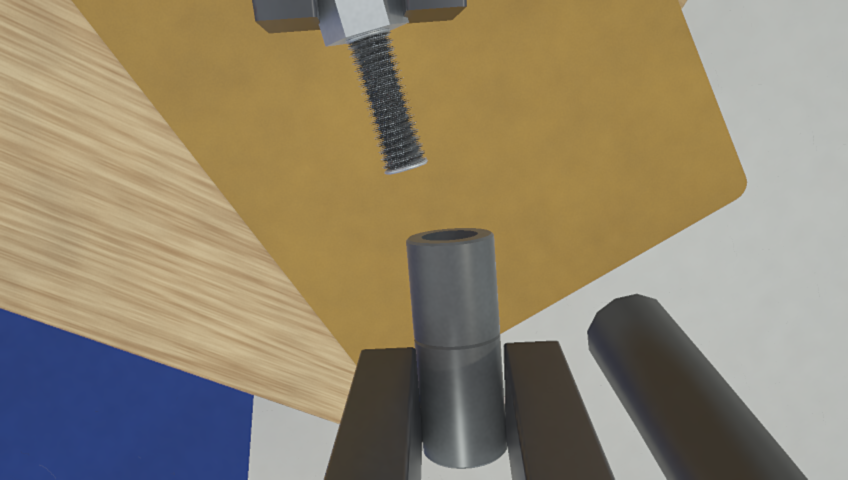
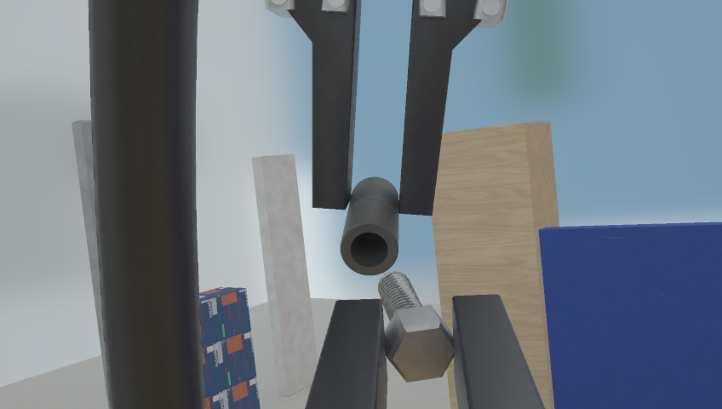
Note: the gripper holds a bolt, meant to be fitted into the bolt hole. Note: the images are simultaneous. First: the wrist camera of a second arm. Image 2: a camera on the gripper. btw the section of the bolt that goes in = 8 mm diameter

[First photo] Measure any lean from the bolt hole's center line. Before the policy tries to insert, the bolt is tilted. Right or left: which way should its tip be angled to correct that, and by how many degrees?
Left, 11.6 degrees
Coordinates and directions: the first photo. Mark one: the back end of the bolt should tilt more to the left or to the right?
right
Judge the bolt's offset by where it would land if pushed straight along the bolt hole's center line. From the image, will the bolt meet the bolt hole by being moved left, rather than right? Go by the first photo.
No
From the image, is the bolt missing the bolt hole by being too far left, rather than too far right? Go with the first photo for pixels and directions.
Yes
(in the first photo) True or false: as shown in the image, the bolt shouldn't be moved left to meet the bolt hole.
True
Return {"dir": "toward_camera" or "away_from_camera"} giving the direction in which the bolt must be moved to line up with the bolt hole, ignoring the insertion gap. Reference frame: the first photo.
{"dir": "toward_camera"}
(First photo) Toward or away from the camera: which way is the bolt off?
Away from the camera
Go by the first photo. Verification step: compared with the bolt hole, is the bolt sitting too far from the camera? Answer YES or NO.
YES
